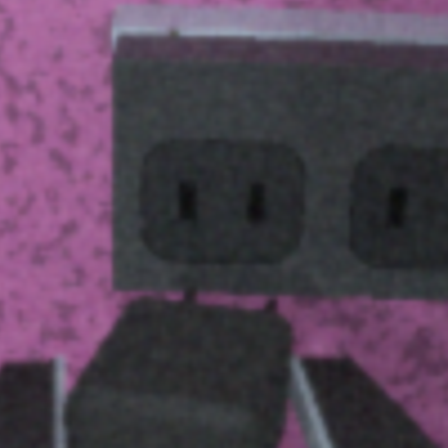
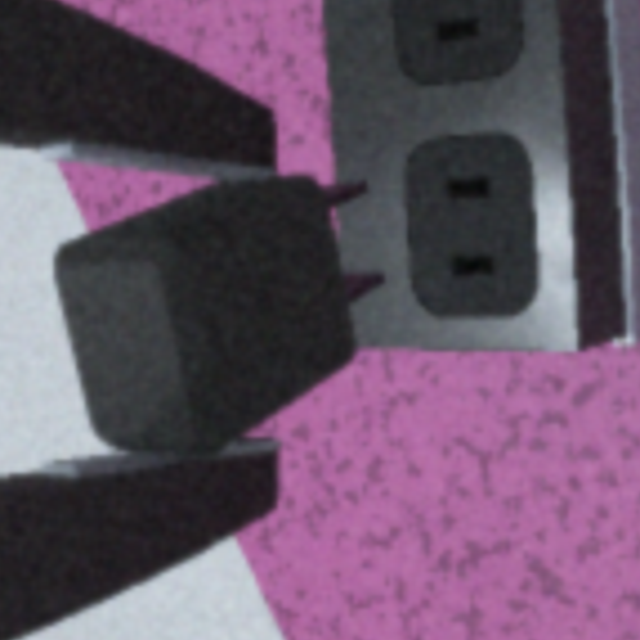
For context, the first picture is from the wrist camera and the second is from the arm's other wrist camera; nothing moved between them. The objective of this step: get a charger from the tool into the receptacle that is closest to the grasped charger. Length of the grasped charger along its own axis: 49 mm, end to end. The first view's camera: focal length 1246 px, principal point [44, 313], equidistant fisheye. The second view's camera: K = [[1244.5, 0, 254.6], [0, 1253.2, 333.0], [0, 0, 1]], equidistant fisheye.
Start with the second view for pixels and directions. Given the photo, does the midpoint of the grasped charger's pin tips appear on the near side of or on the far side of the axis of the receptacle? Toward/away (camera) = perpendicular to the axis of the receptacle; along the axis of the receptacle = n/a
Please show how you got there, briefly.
The second view: tip at [358, 232], receptacle at [470, 226]
The first view: tip at [232, 309], receptacle at [222, 203]
Let g be the gap along the axis, d the offset away from the second view's camera, and s the offset downward in the second view
s ≈ -0.7 mm
In the second view it looks 15.4 mm out along the axis: 0.47 g + 0.88 d = 15.4
In the first view it looks 16.7 mm out along the axis: 0.34 g - 0.94 d - 0.05 s = 16.7
Solving: g = 39.3 mm, d = -3.5 mm
Final answer: Near side
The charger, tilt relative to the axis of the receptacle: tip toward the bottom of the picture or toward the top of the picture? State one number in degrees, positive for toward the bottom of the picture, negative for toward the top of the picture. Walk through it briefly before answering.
Tip at [358, 232]
30 mm back along its center line: [228, 300]
If it were straight, that would be at [218, 245]
The difference has a component of 55.2 px toward the bottom of the picture
At about 8.53 px/mm, that's 55.2 / 8.53 = 6.5 mm
Its back end leans asin(6.5 / 30) = 13° that way, so its tip points toward the top of the picture
Final answer: -13
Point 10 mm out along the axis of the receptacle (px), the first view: [223, 222]
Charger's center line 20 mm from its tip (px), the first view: [205, 367]
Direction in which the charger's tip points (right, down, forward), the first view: [0.32, -0.41, 0.85]
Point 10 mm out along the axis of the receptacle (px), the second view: [440, 229]
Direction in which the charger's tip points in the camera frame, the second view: [0.58, -0.33, 0.75]
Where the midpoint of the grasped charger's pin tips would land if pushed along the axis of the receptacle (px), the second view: [488, 220]
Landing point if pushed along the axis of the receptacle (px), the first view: [226, 221]
